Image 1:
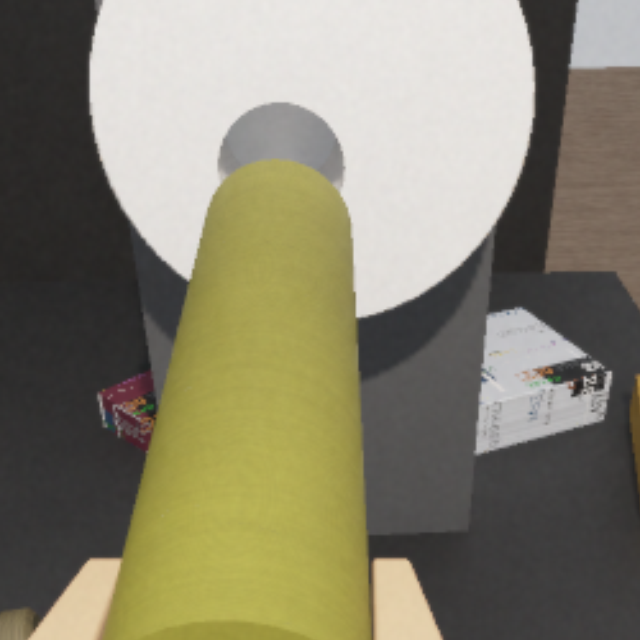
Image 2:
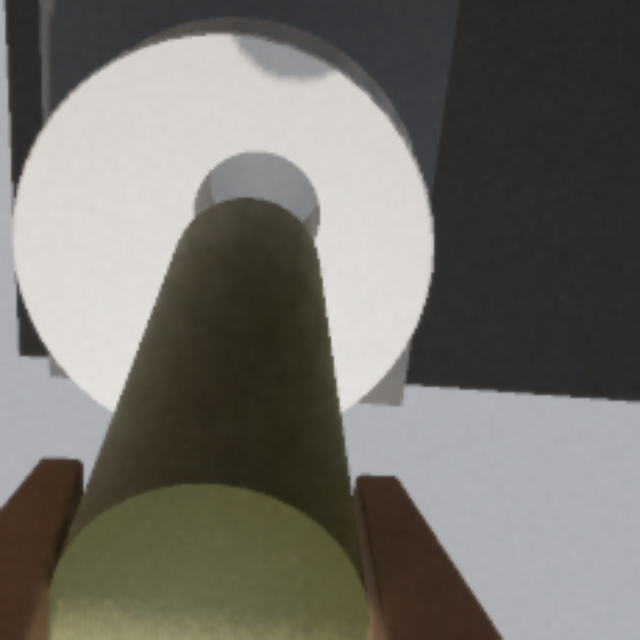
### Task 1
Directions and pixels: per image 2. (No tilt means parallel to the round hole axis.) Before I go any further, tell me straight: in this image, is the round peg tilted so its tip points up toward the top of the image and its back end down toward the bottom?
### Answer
No
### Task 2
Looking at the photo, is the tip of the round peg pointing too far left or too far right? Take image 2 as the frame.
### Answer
It's pointing too far left.
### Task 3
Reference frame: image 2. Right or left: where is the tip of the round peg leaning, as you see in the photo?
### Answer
left
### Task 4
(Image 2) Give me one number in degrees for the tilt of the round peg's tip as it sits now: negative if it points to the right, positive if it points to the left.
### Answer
+2.7°
